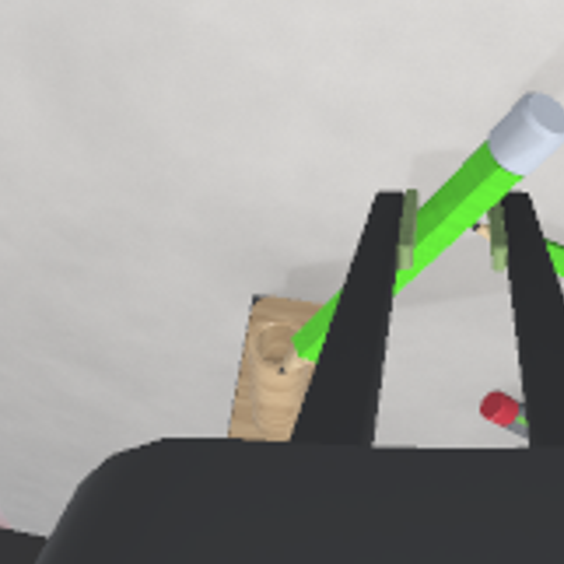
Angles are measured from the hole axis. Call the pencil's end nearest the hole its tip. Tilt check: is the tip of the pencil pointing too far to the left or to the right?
left
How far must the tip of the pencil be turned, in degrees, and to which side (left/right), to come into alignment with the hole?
20.8 degrees, right
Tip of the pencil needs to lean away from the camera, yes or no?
No
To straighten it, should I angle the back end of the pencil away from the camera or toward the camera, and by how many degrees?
Away from the camera, 3.6 degrees
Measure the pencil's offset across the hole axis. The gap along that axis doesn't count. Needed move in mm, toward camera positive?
-12.7 mm
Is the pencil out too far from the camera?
No
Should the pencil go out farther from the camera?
Yes
